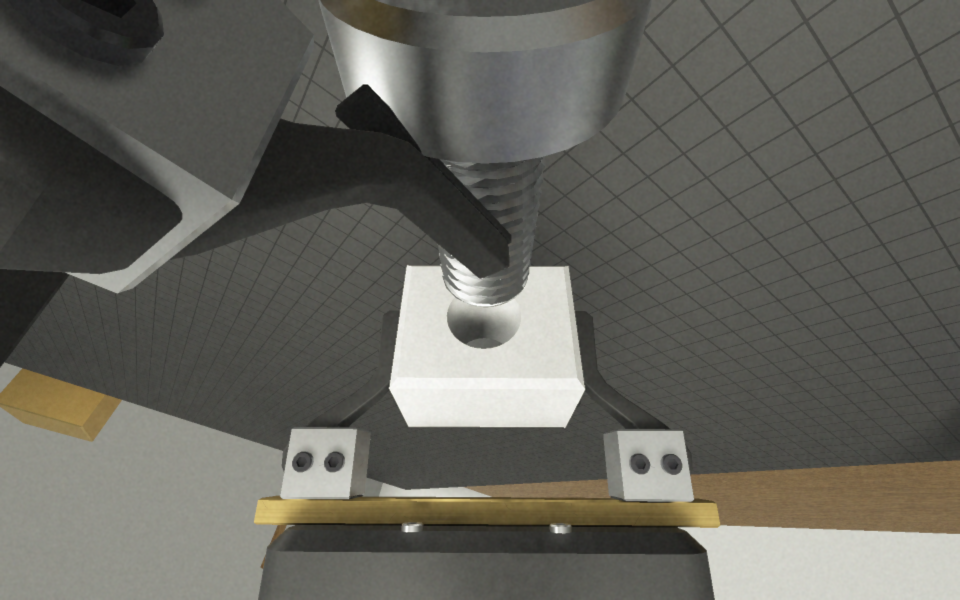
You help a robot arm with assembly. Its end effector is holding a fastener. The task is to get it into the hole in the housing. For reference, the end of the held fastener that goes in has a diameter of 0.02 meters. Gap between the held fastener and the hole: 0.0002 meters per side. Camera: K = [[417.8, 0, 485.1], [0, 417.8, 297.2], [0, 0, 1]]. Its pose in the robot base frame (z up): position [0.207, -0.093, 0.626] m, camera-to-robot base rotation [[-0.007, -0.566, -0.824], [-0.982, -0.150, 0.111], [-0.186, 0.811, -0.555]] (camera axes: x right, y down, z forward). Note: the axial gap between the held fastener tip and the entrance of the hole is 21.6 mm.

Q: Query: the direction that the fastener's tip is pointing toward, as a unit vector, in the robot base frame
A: [-1.00, 0.01, -0.01]

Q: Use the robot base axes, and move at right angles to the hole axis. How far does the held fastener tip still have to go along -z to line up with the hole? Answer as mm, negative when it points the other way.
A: 1.9

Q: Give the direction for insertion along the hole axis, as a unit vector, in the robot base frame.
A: [-1.00, 0.01, -0.01]

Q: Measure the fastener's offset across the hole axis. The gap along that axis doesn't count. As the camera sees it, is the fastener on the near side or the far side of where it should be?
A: the near side

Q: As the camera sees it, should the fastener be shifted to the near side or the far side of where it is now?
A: the far side

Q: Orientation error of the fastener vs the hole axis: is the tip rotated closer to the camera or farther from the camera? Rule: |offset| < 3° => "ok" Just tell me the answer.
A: ok

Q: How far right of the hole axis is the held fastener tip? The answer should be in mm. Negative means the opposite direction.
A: 0.5

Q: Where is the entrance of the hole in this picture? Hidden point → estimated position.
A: [483, 315]

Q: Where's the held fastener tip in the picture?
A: [485, 273]

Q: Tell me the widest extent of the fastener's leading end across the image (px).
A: 79 px

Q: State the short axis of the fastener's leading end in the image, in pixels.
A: 63 px

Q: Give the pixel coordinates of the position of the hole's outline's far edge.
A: [483, 285]

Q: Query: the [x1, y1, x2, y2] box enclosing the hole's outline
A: [446, 285, 521, 348]

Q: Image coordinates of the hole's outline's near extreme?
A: [484, 348]

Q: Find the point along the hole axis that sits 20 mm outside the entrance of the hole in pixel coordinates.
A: [483, 270]

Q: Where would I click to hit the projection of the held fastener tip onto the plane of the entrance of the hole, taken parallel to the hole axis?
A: [485, 321]

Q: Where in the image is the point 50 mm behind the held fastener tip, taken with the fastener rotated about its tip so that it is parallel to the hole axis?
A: [485, 35]

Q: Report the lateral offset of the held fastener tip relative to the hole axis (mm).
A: 2.1 mm
